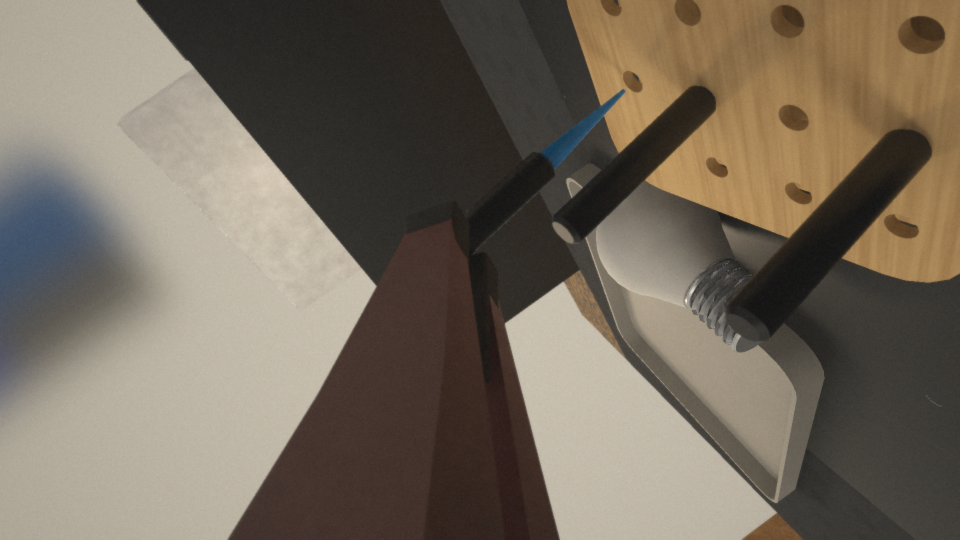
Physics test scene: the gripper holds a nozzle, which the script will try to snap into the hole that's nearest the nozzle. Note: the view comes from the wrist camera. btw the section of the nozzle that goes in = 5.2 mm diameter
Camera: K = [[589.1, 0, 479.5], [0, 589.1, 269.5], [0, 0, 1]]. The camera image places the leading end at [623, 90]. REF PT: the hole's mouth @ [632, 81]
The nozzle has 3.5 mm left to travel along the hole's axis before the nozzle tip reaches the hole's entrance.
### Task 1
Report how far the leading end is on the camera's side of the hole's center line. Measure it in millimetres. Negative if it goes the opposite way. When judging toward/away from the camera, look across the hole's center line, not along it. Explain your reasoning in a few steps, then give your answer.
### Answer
Leading end at [623, 90], hole at [632, 81]
Gap along the axis ≈ 3.5 mm
Pushed straight in, it lands at [633, 82]
Its miss has a component of 0.4 px towards the camera
Scale that way ≈ 2.43 px/mm
Offset = 0.4 / 2.43 = 0.2 mm
Answer: 0.2

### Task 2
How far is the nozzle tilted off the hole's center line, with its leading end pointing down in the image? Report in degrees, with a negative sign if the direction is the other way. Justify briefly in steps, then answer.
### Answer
Leading end at [623, 90]
50 mm back along its center line: [475, 226]
If it were straight, that would be at [475, 226]
The difference has a component of 0.1 px down in the image
At about 4.44 px/mm, that's 0.1 / 4.44 = 0.0 mm
Its rear end leans asin(0.0 / 50) = 0° that way
Answer: 0
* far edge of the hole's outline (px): [627, 86]
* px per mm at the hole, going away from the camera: 2.4
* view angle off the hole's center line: 57 degrees
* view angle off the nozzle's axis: 58 degrees
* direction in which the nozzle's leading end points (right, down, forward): [0.71, -0.67, 0.19]
